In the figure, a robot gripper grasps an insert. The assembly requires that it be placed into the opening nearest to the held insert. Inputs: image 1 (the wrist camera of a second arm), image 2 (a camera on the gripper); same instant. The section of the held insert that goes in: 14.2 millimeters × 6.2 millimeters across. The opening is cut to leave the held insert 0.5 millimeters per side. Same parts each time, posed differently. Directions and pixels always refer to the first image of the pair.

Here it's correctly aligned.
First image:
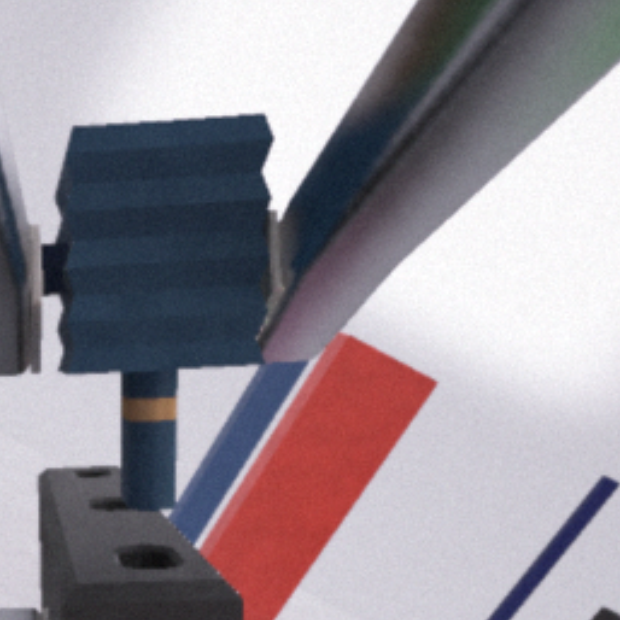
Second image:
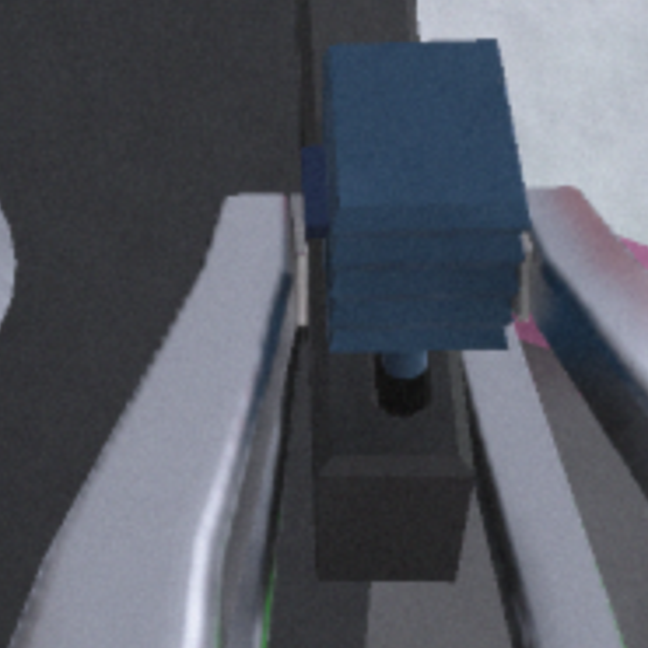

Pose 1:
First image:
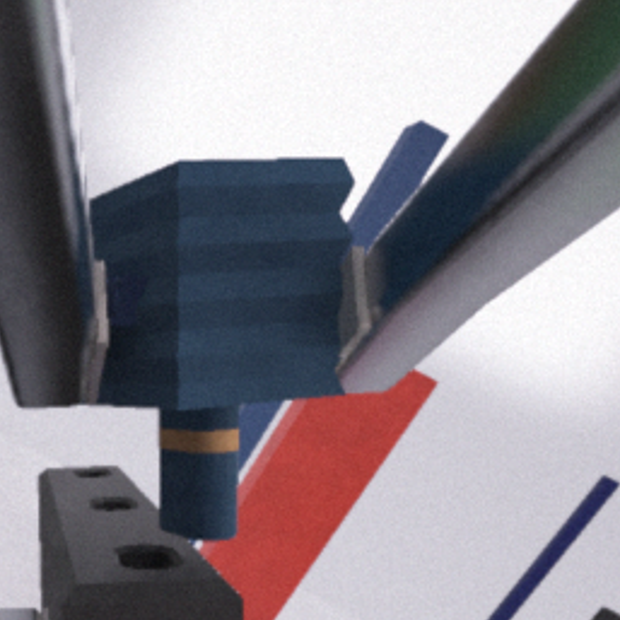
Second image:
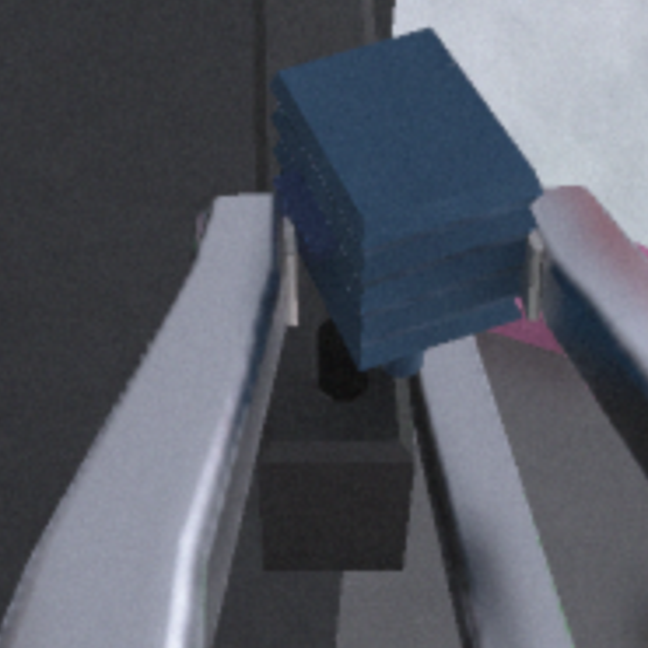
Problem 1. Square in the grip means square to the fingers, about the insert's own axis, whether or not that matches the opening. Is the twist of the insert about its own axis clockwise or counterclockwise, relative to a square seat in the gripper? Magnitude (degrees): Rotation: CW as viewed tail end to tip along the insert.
counterclockwise, 20 degrees

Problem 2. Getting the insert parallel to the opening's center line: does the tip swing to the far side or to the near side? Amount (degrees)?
0 degrees

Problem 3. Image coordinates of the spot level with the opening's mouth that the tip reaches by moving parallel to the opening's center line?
x=196, y=554

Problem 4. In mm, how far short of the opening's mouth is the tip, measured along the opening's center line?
2.9 mm

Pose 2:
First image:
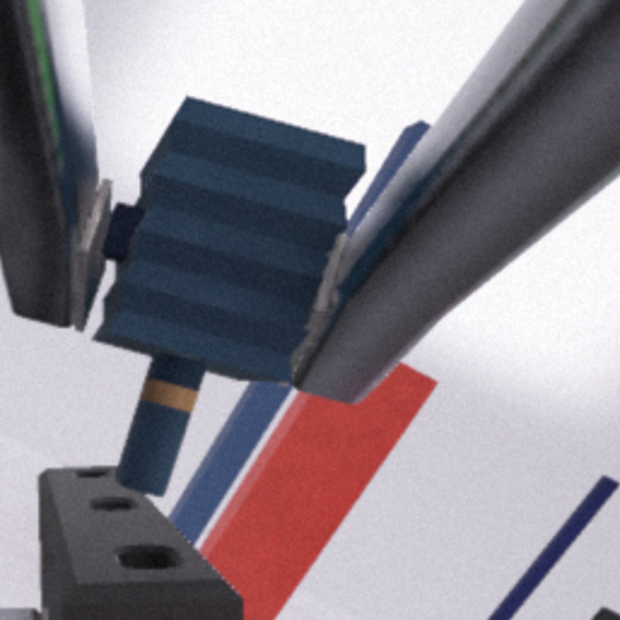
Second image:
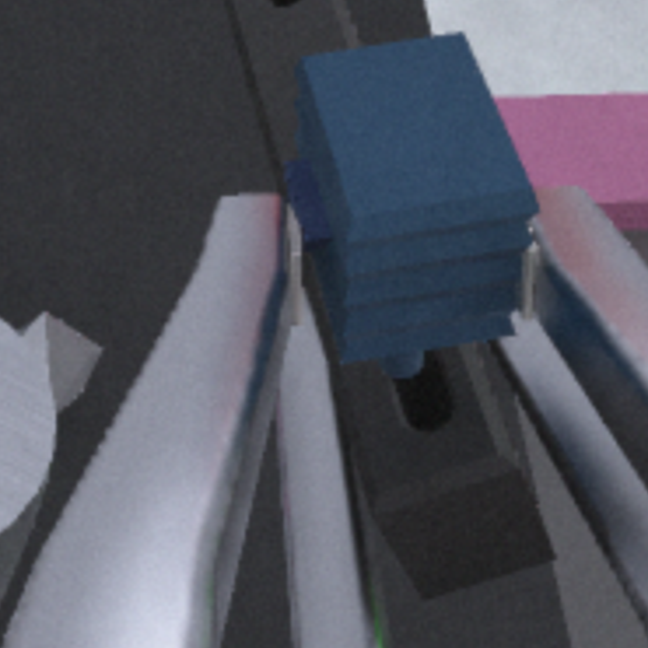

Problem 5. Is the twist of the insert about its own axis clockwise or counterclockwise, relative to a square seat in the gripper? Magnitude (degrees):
counterclockwise, 10 degrees

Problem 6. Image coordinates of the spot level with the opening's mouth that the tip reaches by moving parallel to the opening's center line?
x=137, y=552

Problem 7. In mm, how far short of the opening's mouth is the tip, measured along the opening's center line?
9.0 mm

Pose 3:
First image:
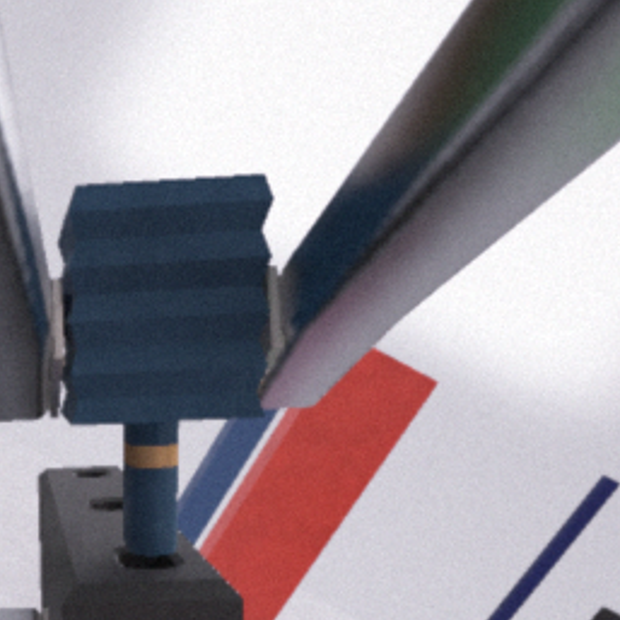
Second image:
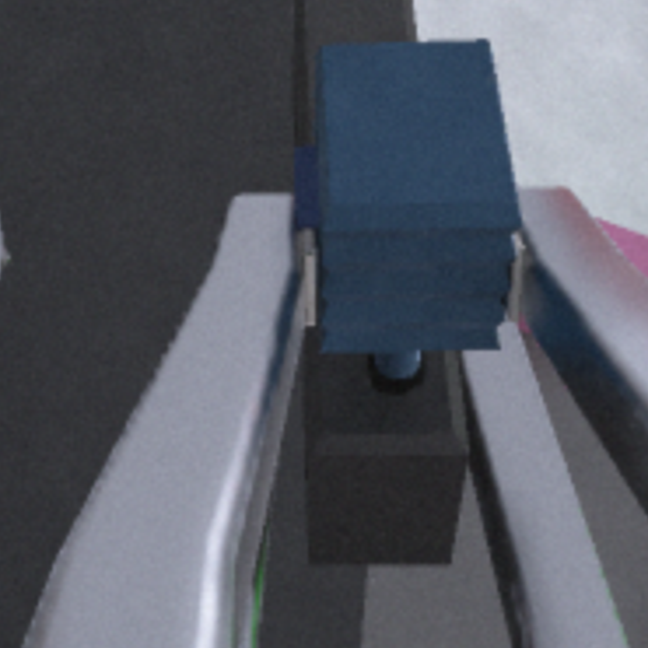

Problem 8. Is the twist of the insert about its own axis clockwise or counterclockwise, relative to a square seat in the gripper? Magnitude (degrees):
0 degrees

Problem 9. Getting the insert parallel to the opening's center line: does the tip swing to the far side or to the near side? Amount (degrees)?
0 degrees

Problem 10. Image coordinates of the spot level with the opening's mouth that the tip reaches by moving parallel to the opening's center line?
x=148, y=555

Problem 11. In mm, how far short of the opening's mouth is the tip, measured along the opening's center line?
1.4 mm

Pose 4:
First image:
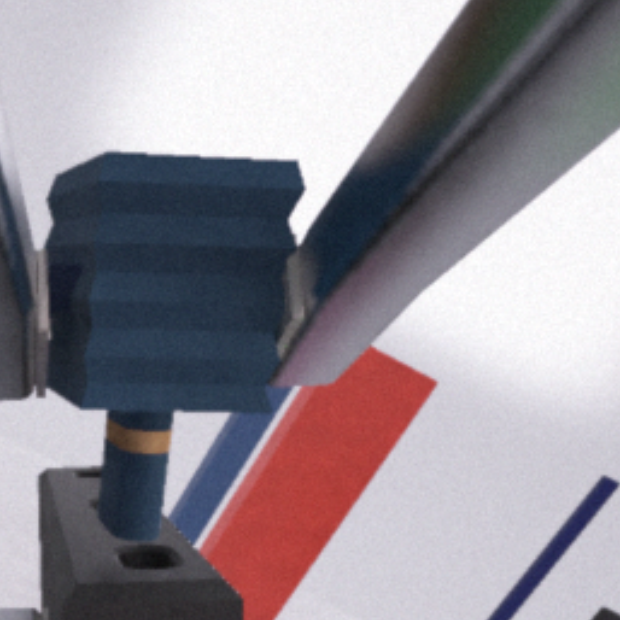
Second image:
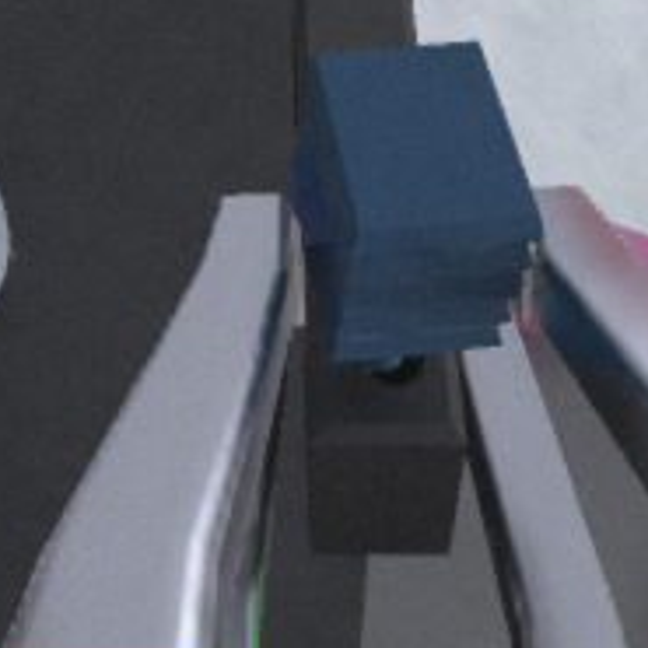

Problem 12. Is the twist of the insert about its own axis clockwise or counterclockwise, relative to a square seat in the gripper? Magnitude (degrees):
counterclockwise, 9 degrees

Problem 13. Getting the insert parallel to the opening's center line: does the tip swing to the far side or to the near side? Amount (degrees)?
near side, 4 degrees

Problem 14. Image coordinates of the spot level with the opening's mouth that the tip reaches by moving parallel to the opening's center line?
x=127, y=559

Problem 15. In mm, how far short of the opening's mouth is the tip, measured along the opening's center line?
4.2 mm
